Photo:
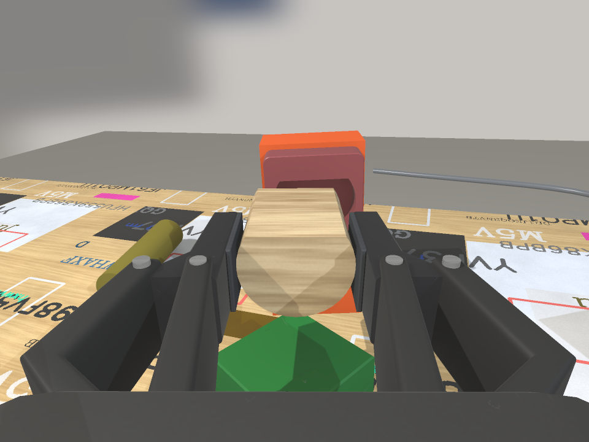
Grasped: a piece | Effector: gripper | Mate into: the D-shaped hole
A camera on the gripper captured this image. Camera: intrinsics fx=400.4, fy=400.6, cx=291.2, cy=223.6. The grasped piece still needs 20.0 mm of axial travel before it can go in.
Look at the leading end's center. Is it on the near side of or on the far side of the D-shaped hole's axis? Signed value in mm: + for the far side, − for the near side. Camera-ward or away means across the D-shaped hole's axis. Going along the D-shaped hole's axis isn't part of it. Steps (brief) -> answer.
Leading end at (295, 212), D-shaped hole at (314, 202)
Gap along the axis ≈ 20.0 mm
Pushed straight in, it lands at (295, 196)
Its miss has a component of 7.4 px to the near side
Scale that way ≈ 1.98 px/mm
Offset = 7.4 / 1.98 = 3.7 mm
Final answer: -3.7
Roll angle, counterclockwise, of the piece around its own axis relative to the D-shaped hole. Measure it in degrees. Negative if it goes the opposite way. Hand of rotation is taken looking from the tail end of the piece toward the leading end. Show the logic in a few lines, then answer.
Across its leading end, its midline runs from (251, 212) to (340, 212)
Matched to the D-shaped hole, that would run from (251, 214) to (340, 210)
So it's rolled about 2° clockwise
Final answer: -2
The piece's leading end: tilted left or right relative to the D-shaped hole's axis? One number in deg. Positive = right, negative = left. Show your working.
Leading end at (295, 212)
30 mm back along its center line: (295, 244)
If it were straight, that would be at (295, 244)
The difference has a component of 0.0 px right
At about 2.79 px/mm, that's 0.0 / 2.79 = 0.0 mm
Its tail end leans asin(0.0 / 30) = 0° that way
Final answer: 0
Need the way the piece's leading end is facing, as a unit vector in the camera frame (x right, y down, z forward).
[0.01, -0.40, 0.92]
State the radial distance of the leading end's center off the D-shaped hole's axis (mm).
9.5 mm
